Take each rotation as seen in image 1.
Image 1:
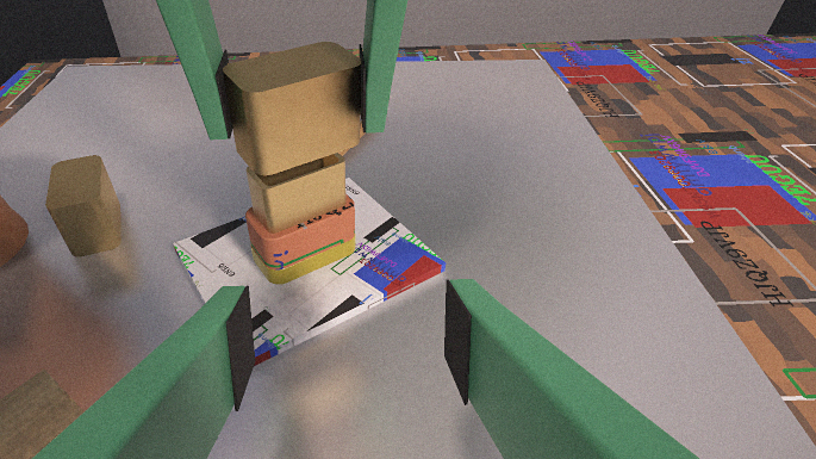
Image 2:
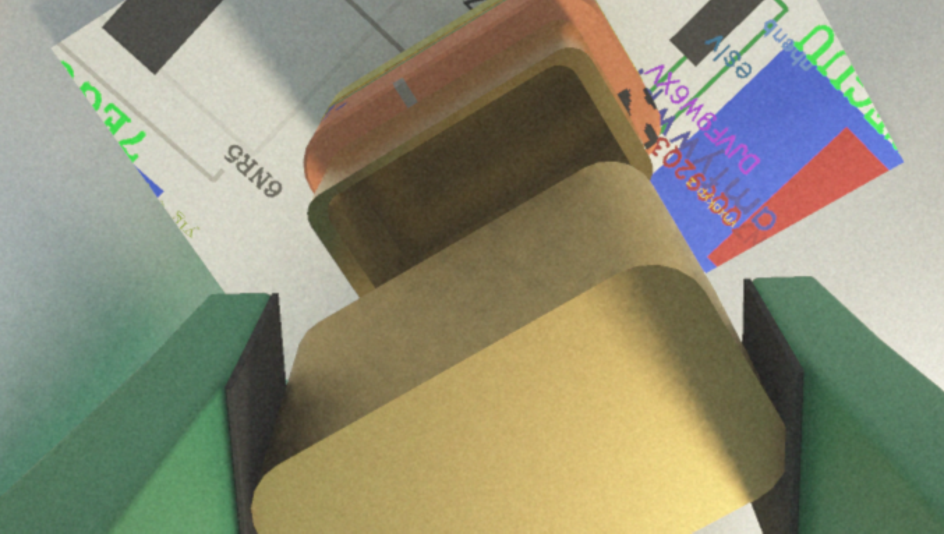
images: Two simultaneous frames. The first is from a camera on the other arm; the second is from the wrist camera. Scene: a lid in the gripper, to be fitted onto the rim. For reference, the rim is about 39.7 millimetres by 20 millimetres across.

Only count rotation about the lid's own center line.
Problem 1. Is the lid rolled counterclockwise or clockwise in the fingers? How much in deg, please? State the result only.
29.2 degrees counterclockwise

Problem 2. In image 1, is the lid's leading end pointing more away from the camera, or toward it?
away
